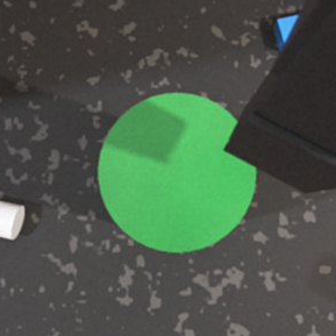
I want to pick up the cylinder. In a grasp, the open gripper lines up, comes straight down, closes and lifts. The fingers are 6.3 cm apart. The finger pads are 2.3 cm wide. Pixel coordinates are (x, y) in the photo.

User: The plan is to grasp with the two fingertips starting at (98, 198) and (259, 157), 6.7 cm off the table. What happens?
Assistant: It's held firmly, and lifts cleanly.
